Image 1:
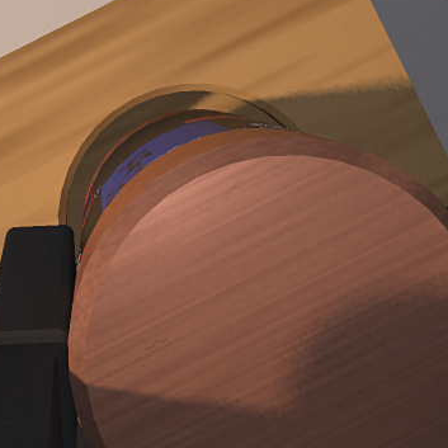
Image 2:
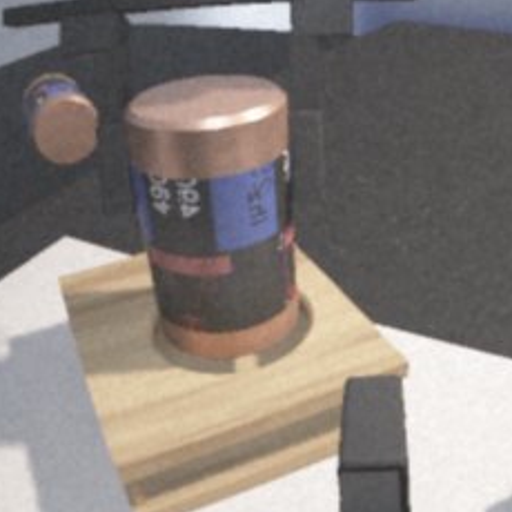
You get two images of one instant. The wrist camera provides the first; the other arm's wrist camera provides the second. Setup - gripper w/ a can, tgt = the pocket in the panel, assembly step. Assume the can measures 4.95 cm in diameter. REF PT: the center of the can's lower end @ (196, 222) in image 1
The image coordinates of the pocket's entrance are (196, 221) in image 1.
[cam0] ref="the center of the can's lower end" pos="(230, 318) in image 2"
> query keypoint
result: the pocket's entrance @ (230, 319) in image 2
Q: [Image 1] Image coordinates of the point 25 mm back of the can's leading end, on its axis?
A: (213, 247)
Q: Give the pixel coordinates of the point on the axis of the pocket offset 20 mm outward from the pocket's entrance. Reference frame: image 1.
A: (209, 241)
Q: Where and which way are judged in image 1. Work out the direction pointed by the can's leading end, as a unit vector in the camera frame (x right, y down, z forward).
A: [-0.01, -0.02, 1.00]
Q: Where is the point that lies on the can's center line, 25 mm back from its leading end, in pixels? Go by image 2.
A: (221, 258)
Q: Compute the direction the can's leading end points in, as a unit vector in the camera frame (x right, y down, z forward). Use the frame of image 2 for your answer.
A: [-0.02, 0.85, 0.52]
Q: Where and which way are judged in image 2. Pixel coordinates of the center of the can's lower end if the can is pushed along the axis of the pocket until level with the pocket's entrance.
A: (230, 319)
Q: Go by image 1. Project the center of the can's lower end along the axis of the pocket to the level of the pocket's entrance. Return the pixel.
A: (196, 221)
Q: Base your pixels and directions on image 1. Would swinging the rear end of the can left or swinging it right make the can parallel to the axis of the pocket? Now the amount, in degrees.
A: 0.0°
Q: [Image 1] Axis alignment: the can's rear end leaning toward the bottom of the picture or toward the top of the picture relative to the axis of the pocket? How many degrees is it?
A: 0.0°
